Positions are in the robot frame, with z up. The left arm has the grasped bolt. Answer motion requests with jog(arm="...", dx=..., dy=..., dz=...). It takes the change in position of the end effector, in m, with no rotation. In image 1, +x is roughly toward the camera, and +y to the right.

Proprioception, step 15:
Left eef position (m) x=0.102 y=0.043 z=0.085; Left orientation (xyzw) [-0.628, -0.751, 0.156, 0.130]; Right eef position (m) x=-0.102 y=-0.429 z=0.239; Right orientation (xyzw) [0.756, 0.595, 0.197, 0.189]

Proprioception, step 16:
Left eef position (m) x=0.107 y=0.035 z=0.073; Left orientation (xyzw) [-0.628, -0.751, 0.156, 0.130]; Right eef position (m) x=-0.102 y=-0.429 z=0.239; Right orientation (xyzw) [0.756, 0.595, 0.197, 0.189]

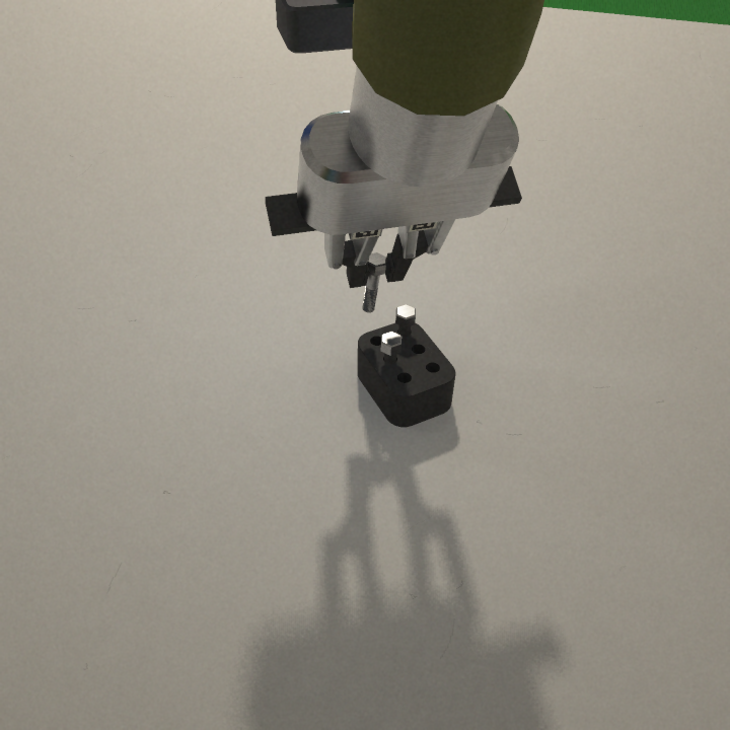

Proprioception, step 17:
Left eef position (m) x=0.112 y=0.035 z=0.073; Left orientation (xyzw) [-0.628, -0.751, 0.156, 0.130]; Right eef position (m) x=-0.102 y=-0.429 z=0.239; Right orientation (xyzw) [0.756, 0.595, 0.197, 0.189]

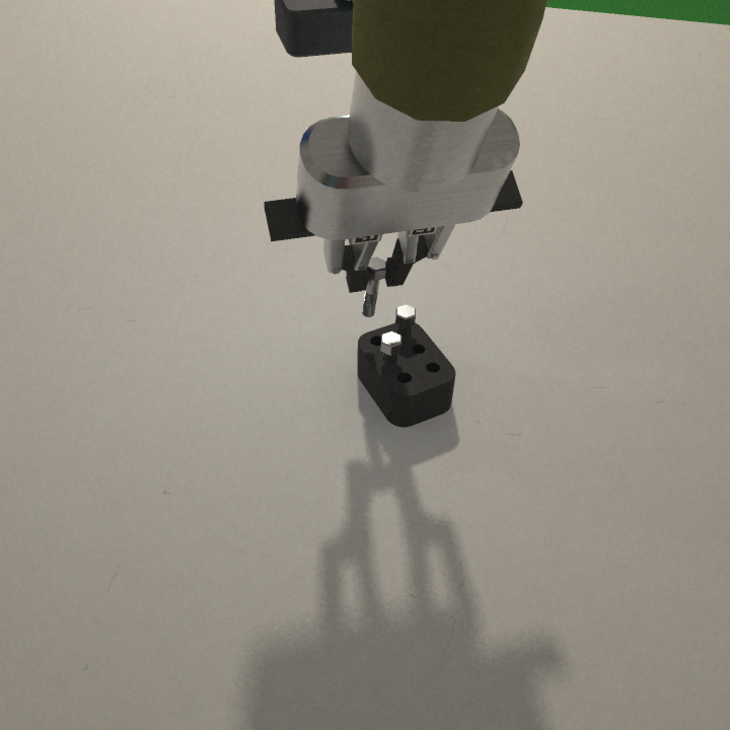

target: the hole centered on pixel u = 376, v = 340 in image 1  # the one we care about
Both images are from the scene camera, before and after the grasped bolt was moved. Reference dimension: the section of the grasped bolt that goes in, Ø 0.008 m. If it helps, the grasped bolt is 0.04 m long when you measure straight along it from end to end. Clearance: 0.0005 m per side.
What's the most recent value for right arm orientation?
[0.756, 0.595, 0.197, 0.189]
